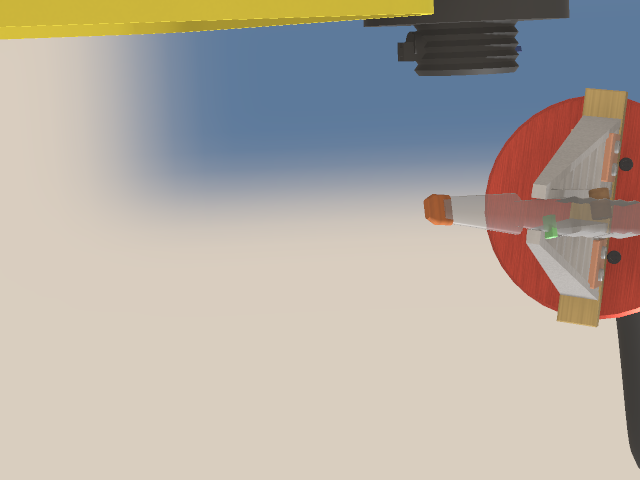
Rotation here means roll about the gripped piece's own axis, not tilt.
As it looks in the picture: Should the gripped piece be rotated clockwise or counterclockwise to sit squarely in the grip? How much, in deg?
clockwise, 17.7°

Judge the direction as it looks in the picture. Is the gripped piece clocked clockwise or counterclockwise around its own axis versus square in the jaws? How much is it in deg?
counterclockwise, 17.7°

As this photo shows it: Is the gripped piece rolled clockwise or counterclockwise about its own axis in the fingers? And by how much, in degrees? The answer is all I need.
counterclockwise, 17.7°

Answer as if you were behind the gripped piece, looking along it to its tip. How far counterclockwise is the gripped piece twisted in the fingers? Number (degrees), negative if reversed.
-17.7
